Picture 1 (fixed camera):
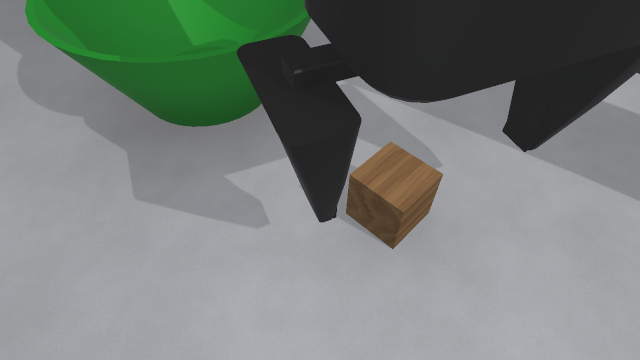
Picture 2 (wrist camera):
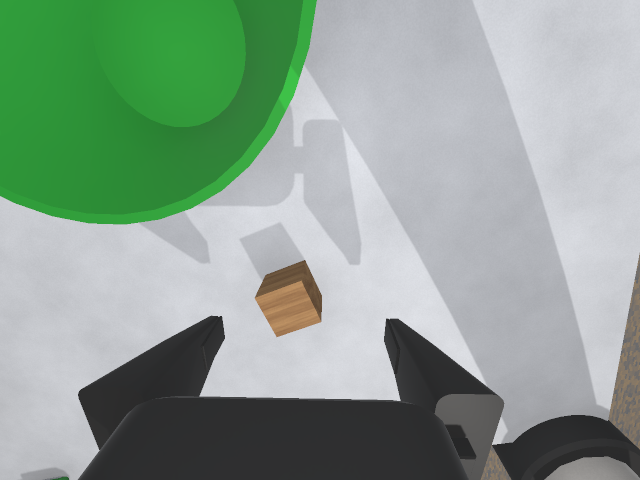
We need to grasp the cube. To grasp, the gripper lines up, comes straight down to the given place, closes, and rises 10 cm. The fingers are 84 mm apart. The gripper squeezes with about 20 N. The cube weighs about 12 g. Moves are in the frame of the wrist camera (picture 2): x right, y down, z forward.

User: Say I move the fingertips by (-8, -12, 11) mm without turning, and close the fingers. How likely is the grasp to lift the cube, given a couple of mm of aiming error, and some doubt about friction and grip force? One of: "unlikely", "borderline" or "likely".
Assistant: likely
